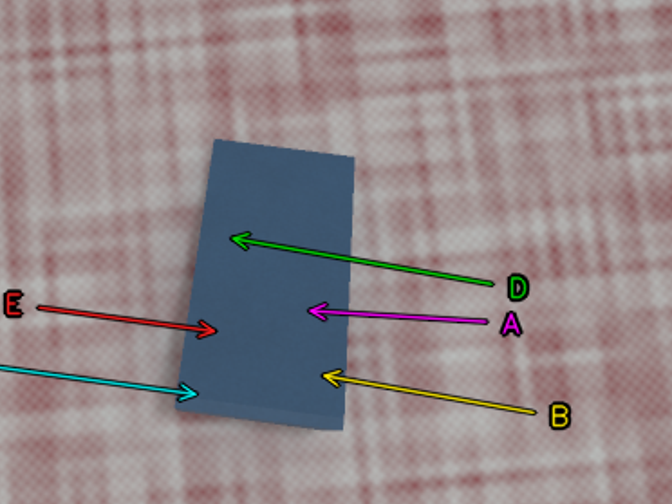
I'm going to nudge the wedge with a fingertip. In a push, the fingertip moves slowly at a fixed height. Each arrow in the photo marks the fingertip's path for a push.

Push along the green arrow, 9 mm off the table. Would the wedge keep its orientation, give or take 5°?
No.
